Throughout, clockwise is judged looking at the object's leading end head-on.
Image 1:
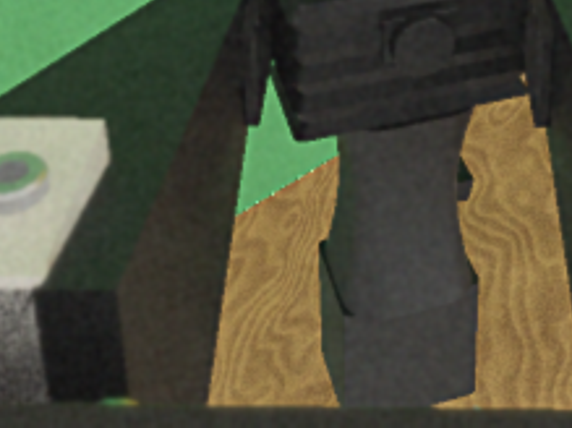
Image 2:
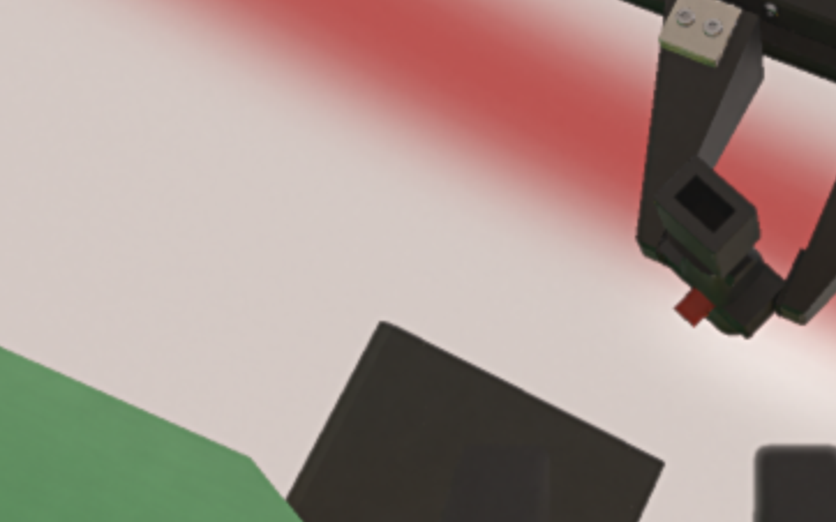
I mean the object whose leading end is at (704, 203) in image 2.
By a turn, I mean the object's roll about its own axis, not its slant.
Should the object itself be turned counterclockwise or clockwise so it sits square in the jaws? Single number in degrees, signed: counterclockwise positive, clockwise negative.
19
